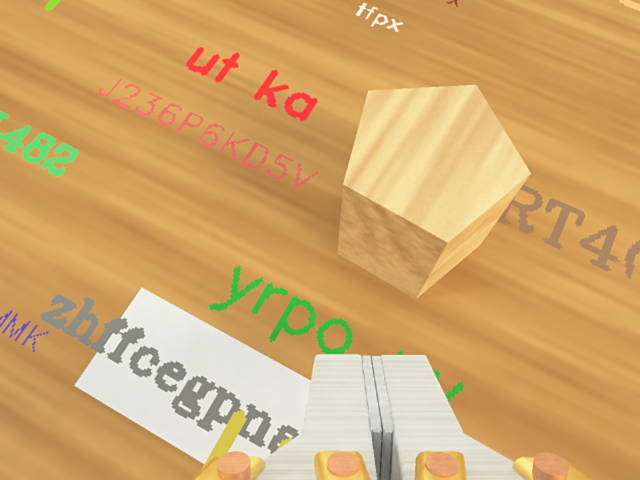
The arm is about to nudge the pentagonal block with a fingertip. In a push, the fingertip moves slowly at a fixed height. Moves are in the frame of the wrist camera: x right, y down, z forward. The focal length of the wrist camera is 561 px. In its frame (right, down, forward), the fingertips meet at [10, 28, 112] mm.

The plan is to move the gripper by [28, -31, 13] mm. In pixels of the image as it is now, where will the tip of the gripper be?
[491, 225]

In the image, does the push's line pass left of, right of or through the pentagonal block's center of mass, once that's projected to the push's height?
Right of it

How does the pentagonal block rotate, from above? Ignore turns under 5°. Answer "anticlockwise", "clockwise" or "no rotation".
anticlockwise
